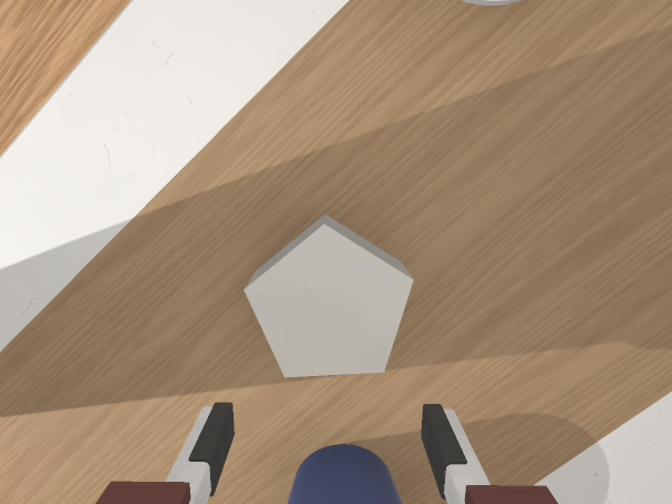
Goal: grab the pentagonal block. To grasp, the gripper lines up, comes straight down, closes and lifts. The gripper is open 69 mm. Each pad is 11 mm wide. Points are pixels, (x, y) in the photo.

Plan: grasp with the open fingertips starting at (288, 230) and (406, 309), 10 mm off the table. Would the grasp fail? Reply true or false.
false
